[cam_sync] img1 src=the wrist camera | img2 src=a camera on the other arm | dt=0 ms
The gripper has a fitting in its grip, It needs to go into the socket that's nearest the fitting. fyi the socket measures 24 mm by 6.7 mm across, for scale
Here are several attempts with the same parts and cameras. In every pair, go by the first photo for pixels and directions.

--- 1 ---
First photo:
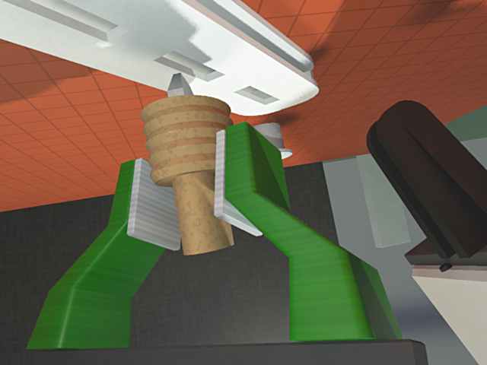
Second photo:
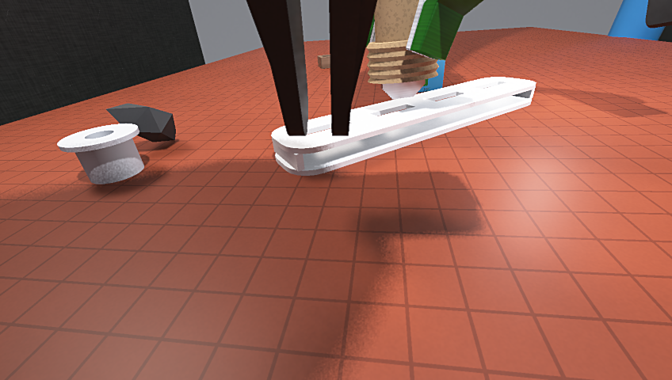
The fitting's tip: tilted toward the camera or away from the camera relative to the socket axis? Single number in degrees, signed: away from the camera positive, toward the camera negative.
-2

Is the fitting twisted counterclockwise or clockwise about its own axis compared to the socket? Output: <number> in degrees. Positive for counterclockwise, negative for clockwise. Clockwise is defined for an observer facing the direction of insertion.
-25

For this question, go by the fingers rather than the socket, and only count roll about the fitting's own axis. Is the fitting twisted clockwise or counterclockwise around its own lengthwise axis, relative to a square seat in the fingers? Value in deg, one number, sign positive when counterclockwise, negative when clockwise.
-25
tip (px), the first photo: (182, 80)
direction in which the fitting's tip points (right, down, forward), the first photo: [-0.17, -0.98, 0.08]

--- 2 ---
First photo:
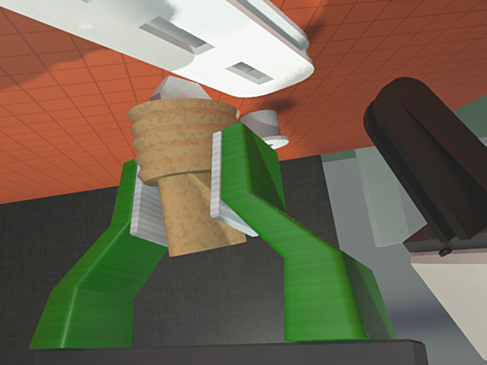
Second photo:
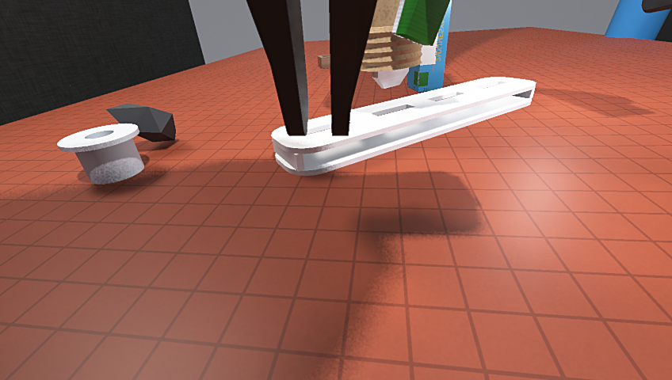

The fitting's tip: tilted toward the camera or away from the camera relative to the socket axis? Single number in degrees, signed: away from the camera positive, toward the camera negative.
0

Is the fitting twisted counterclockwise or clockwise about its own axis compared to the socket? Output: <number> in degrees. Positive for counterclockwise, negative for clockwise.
6

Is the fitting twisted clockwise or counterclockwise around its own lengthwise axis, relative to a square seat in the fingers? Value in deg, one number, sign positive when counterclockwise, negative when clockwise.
6
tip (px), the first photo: (182, 81)
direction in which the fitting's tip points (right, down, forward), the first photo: [-0.18, -0.98, 0.11]

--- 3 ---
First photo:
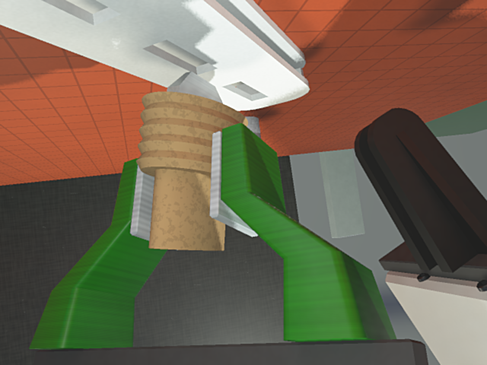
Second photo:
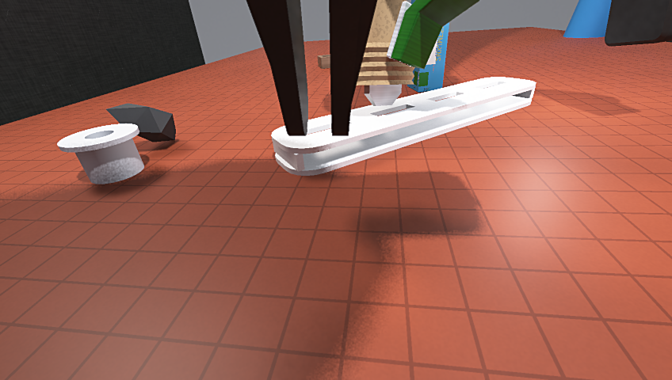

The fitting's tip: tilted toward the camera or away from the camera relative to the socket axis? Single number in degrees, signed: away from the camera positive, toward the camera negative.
3

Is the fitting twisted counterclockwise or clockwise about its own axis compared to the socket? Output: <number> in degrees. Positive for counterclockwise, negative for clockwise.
5

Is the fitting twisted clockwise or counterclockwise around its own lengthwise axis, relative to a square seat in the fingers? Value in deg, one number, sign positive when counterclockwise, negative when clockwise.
-1
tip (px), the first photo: (200, 79)
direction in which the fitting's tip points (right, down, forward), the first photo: [0.05, -0.99, 0.13]

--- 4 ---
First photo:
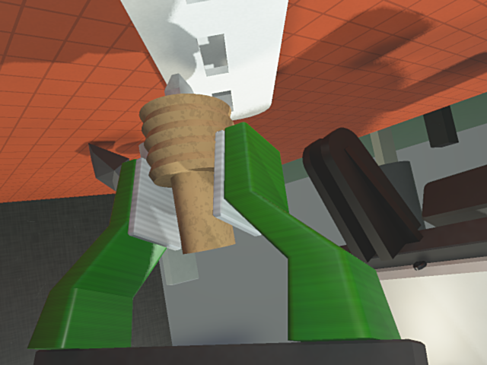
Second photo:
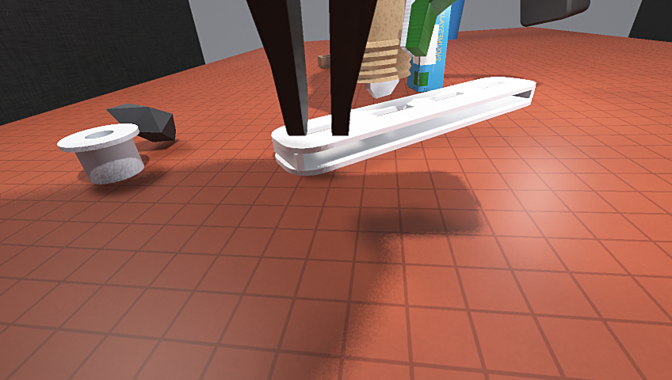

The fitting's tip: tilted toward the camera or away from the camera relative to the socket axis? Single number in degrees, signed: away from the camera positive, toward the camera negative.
0

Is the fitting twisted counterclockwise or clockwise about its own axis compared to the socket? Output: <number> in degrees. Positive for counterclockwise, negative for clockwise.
9

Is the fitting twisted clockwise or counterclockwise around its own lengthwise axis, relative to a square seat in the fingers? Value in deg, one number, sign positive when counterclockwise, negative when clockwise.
-21
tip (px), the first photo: (181, 81)
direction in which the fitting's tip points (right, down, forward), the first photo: [-0.18, -0.98, 0.11]
